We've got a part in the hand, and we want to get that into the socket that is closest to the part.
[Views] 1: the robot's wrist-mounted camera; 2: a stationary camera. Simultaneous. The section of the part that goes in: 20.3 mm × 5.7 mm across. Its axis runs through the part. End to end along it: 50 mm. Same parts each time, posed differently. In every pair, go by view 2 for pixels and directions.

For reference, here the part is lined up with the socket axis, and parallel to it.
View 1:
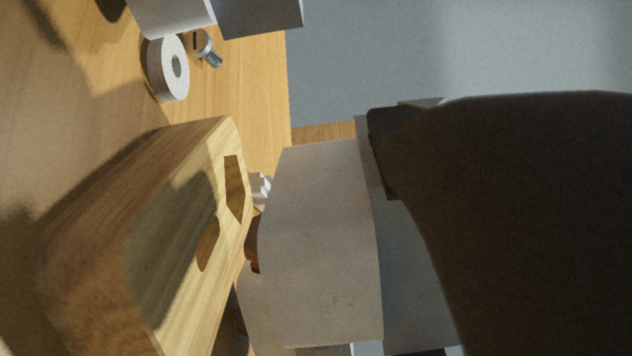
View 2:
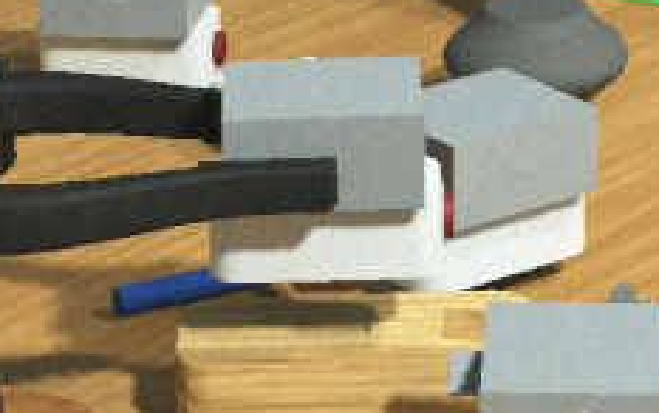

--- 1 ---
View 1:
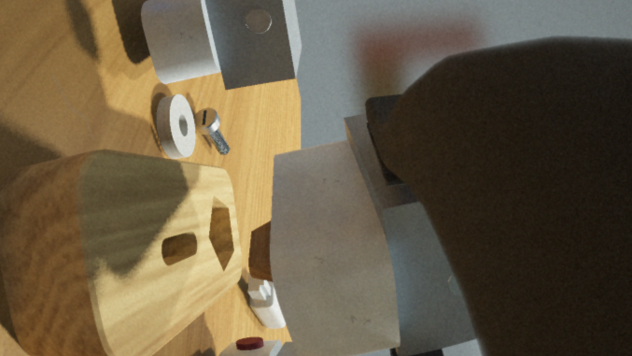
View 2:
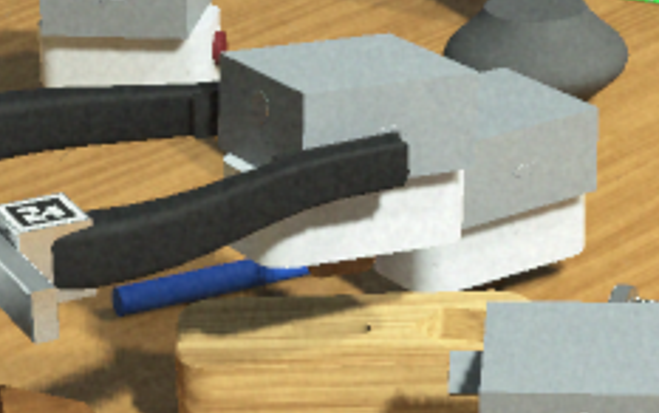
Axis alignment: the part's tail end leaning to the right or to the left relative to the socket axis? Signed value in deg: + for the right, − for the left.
3.3
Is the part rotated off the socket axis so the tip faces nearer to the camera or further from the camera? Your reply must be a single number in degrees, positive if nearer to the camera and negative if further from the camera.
4.7
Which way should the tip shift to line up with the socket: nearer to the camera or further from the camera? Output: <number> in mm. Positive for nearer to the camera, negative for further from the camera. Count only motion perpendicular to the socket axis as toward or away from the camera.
-3.4
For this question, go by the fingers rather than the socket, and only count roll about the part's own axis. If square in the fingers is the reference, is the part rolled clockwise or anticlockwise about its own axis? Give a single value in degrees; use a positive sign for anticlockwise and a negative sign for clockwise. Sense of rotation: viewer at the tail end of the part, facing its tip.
4.3

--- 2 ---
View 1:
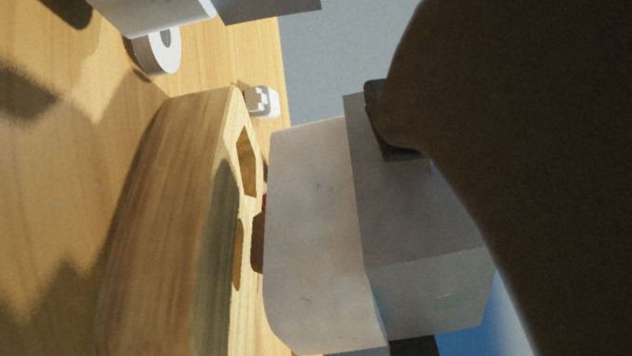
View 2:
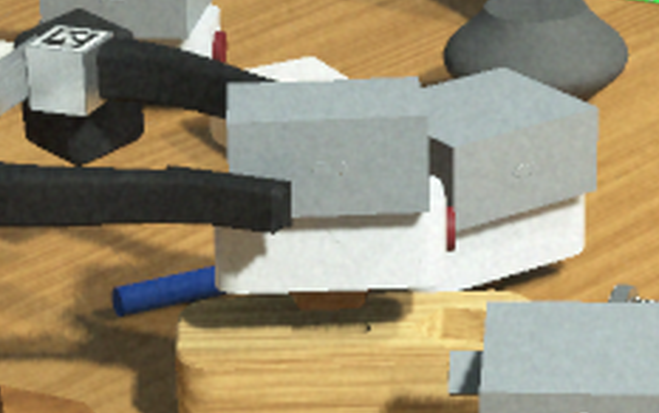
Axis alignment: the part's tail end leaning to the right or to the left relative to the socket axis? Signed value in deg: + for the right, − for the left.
-0.2
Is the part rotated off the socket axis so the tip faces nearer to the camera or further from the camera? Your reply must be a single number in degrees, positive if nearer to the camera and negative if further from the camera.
6.7
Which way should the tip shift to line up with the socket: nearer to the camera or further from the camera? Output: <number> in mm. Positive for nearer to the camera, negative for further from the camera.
2.6
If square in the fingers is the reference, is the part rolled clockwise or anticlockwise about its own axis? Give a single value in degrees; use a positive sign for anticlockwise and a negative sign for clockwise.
24.9
